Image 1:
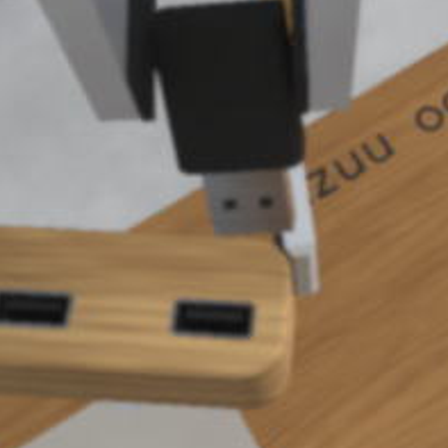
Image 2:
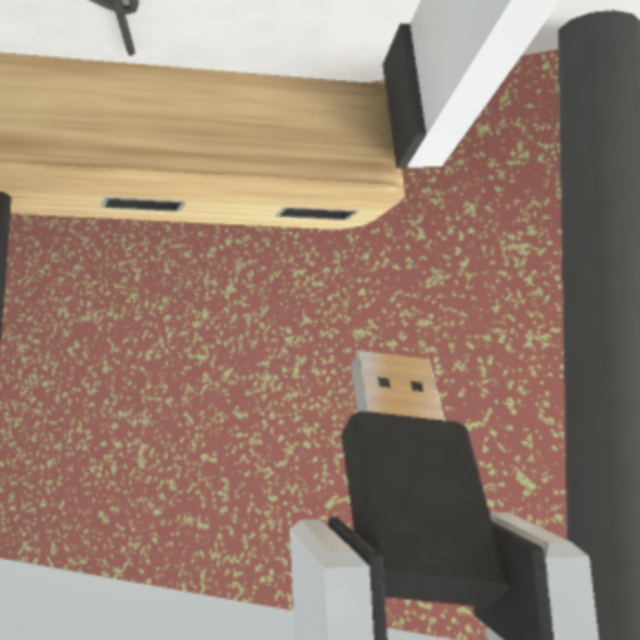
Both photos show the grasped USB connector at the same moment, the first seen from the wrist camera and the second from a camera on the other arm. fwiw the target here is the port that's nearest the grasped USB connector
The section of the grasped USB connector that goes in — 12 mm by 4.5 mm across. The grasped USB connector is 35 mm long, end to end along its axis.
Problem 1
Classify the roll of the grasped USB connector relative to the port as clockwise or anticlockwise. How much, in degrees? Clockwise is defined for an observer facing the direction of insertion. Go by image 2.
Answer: anticlockwise, 2 degrees
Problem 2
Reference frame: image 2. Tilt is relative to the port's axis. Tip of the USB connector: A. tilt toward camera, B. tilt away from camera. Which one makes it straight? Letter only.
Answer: A
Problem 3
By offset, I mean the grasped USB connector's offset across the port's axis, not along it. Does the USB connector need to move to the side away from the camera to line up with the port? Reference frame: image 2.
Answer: Yes
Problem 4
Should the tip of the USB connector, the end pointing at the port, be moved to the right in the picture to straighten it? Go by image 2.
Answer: Yes
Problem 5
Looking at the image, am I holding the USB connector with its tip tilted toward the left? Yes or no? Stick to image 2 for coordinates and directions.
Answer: Yes
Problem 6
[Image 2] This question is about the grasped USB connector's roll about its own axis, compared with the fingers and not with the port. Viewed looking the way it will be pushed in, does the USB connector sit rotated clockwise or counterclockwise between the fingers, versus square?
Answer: clockwise
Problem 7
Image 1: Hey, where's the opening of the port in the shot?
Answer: (212, 318)
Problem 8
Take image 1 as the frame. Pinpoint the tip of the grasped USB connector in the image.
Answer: (255, 225)
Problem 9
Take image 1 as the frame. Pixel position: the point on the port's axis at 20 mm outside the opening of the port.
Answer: (198, 272)
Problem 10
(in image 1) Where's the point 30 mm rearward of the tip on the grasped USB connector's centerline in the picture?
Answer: (222, 47)
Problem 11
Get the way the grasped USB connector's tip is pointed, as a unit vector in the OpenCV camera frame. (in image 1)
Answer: [0.12, 0.87, 0.47]
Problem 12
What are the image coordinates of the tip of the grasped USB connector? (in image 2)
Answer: (389, 362)
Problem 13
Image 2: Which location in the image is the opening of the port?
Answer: (316, 213)
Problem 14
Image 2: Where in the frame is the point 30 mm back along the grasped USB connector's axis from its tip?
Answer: (427, 549)
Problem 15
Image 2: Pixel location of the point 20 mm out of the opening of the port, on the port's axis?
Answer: (324, 327)
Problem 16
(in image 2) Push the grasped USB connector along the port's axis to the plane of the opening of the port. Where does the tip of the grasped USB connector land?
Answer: (374, 207)
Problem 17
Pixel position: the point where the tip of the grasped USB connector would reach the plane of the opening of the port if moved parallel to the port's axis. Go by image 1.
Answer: (267, 291)
